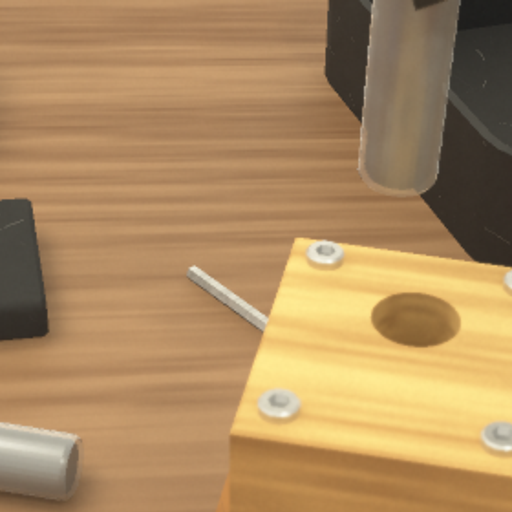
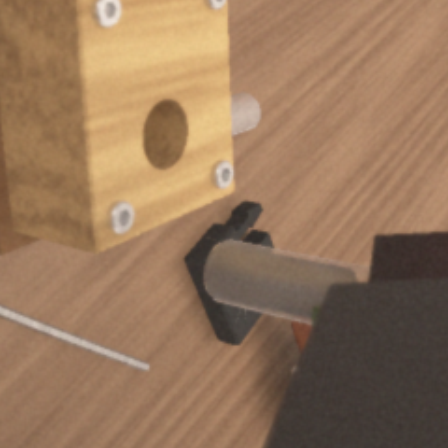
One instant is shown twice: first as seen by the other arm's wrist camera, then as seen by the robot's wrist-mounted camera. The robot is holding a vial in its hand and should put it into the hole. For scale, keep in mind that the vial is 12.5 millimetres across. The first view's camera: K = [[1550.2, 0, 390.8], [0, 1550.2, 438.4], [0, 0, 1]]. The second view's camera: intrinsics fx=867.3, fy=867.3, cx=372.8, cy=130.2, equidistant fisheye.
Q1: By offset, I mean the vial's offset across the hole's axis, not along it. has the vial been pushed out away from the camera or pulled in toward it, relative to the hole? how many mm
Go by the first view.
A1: pushed out away from the camera, 28.9 mm

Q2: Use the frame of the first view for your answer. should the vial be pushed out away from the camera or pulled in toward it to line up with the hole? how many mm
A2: pulled in toward the camera, 28.9 mm

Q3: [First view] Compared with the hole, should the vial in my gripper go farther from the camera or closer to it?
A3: It should go closer to the camera.

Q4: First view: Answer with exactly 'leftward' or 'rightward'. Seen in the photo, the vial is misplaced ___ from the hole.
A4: leftward

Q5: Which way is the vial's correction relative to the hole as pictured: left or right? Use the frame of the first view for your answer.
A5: Right

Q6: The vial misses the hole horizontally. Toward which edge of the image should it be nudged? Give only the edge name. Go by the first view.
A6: right
